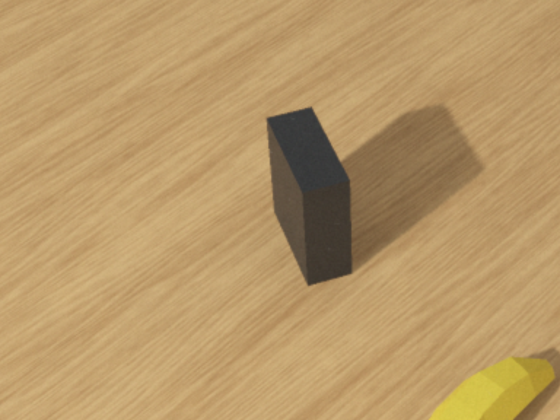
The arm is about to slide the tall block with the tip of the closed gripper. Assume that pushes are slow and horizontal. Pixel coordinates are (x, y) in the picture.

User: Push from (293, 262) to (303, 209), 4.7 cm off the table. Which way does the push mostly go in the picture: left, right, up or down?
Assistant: up

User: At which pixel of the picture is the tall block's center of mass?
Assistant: (309, 196)

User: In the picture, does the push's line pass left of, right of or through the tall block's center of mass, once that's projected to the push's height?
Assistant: Through it

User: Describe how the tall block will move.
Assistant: It slides along with almost no turn.
